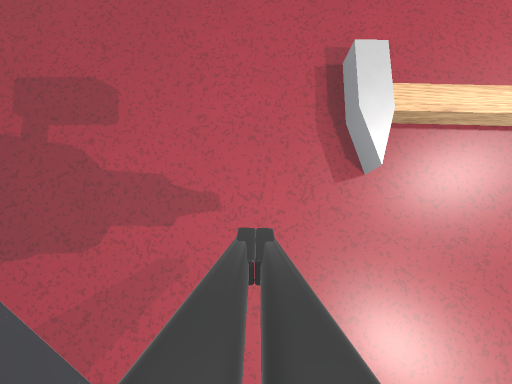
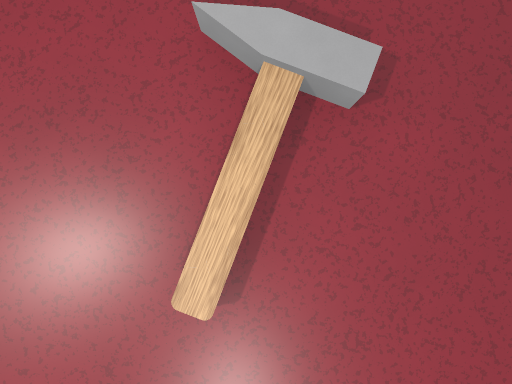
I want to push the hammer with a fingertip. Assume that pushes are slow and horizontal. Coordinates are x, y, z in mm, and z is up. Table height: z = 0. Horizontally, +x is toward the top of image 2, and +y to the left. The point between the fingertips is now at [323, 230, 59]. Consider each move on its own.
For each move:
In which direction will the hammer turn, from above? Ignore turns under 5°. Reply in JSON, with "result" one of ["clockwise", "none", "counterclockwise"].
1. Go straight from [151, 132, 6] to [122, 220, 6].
{"result": "clockwise"}
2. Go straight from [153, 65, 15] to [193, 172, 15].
{"result": "none"}
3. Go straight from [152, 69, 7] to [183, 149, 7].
{"result": "none"}
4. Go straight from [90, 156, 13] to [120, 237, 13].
{"result": "clockwise"}
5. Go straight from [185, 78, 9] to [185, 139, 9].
{"result": "none"}
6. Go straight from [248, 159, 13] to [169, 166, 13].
{"result": "counterclockwise"}
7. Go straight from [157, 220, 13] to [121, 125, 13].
{"result": "counterclockwise"}
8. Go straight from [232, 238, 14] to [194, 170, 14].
{"result": "none"}
